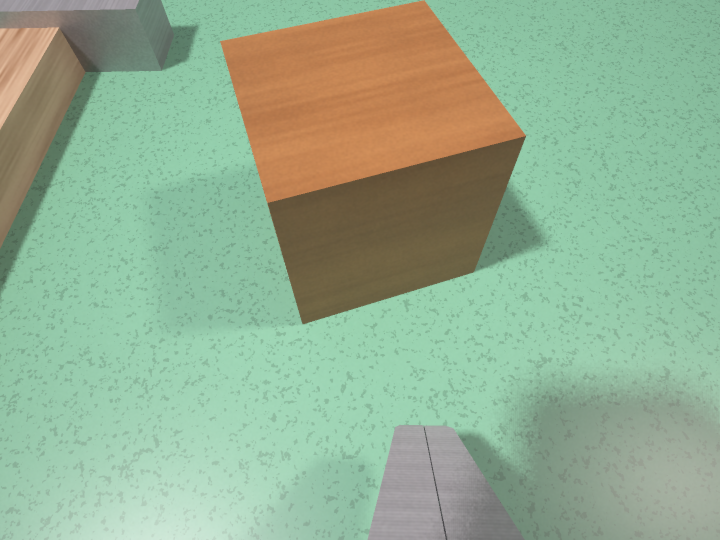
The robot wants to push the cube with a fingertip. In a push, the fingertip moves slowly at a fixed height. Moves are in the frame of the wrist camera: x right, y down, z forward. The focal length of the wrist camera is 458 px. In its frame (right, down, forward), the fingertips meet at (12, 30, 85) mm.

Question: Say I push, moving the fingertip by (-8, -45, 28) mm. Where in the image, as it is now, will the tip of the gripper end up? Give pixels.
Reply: (373, 211)

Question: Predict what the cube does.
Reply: It slides along with almost no turn.

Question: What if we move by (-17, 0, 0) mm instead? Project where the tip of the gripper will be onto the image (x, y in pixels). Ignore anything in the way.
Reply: (332, 434)
